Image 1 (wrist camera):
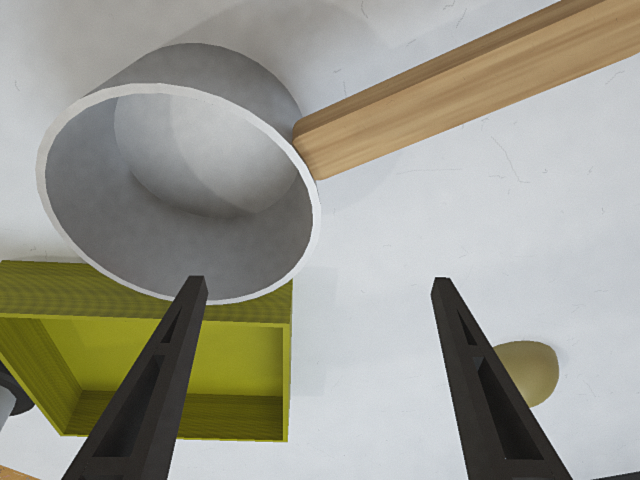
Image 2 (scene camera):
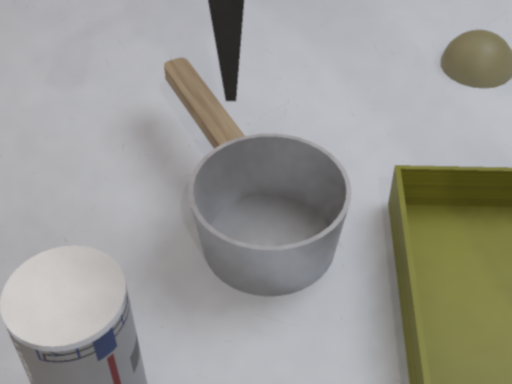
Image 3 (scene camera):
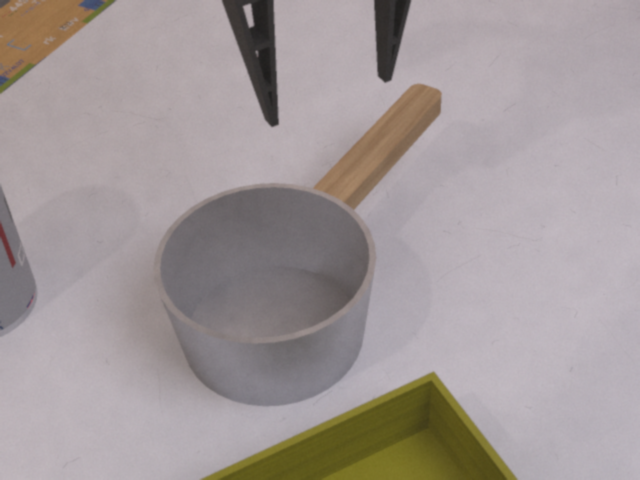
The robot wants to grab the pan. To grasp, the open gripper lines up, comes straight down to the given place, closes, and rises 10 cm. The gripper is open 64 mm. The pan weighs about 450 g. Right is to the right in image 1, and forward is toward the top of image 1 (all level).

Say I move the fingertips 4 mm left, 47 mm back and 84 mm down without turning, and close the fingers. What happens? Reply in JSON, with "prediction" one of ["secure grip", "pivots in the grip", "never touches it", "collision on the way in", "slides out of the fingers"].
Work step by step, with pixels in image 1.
Open fingertips: [248, 221] and [377, 222]
Their height above the table: 39 mm
Way in: clear.
The fingers overlap it by 22 mm from their tips.
Width at the pads: 10 mm
Once gripped, the pads press on it about 20° from head-on.
Weight: about 450 g
Center of mass: [217, 163], 50 mm horizontally from the middle of where it's gripped
That's more twist than the pads can resist.
Answer: {"prediction": "pivots in the grip"}

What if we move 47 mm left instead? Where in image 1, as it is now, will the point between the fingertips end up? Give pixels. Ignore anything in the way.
[152, 284]

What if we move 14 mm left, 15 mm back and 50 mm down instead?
[285, 215]

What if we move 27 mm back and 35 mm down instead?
[319, 263]

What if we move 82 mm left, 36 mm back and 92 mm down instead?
[154, 195]

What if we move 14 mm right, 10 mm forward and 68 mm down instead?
[356, 134]

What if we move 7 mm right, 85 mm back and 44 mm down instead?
[333, 334]
